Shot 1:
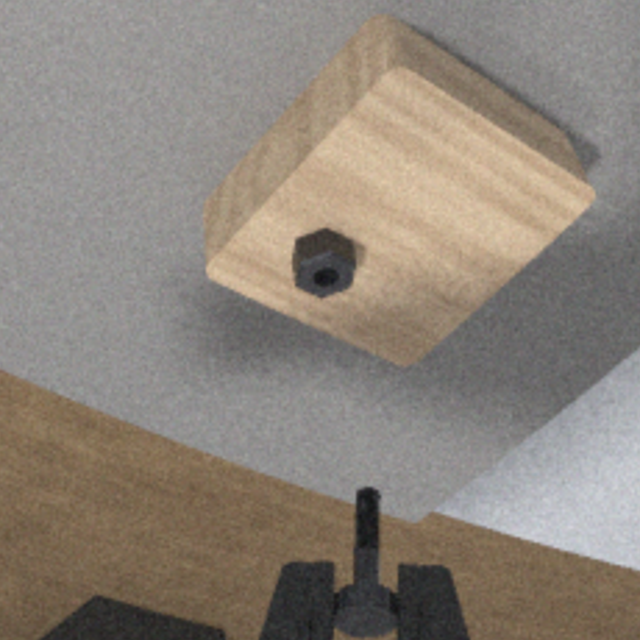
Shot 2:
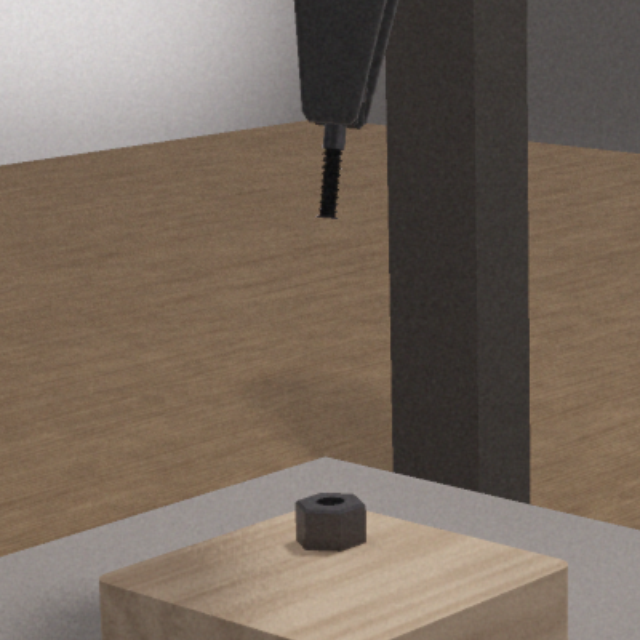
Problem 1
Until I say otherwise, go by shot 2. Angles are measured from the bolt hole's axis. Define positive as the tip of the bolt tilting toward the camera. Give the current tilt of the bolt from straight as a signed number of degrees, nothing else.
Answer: 9

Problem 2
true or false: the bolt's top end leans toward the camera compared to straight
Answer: false

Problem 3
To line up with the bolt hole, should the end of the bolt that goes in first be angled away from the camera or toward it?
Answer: away

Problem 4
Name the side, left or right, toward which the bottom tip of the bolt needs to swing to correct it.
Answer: right

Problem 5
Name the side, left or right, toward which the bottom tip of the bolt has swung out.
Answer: left
